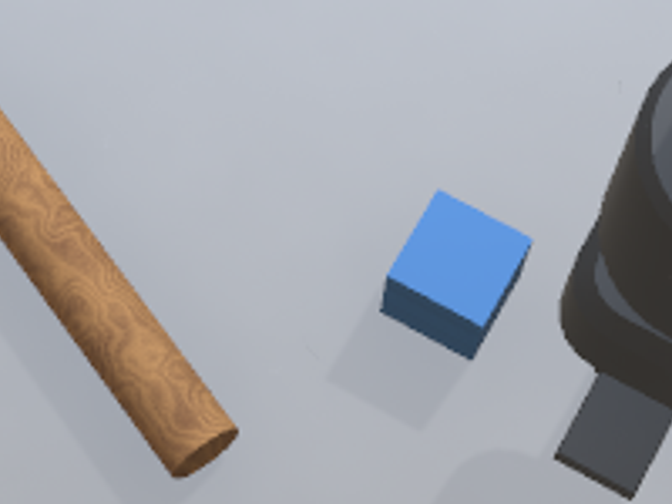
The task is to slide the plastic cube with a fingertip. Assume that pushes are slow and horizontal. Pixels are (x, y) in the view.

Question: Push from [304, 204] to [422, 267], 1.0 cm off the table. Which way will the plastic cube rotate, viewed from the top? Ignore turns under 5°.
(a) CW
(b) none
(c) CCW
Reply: b
